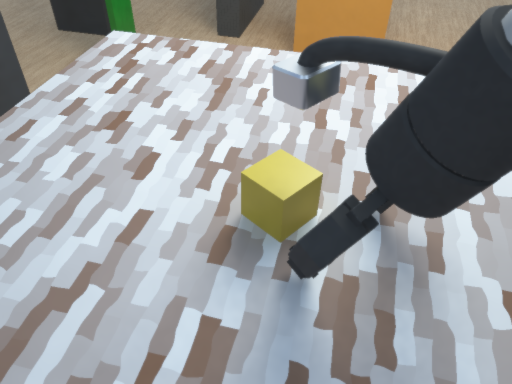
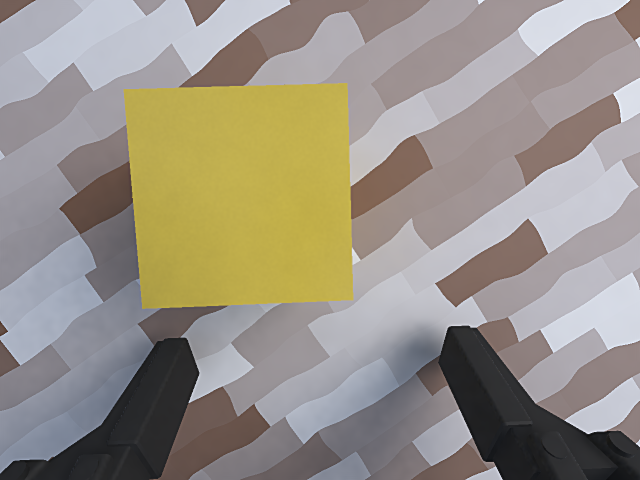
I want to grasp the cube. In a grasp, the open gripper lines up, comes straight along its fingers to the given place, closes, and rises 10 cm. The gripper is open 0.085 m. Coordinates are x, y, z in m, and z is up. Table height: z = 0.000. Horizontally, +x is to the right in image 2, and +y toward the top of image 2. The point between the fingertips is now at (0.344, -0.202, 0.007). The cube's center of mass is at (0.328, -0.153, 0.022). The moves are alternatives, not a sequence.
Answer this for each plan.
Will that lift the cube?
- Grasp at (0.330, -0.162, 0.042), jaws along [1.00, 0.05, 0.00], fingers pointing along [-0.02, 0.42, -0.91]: Yes.
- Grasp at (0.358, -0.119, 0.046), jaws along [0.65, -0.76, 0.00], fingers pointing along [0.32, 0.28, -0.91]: No.
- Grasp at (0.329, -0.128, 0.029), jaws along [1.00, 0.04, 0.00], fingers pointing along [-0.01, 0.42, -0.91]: Yes.
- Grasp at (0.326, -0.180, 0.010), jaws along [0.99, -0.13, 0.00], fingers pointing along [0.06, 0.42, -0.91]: No.
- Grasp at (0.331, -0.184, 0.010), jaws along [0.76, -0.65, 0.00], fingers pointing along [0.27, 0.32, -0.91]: No.
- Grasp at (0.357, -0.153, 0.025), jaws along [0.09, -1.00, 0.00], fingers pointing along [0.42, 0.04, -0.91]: Yes.
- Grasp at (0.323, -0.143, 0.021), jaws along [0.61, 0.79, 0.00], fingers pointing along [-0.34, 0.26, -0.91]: Yes.
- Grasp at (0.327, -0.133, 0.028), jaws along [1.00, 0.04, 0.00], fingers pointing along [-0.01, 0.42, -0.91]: Yes.
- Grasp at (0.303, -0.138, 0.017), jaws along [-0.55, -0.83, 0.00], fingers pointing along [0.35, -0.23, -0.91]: No.
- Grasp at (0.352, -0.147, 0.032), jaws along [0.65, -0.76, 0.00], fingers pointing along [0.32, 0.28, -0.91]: No.
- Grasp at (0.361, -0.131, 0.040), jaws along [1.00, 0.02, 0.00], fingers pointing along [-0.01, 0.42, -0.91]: No.
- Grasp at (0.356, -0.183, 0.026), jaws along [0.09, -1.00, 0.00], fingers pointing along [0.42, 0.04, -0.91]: No.
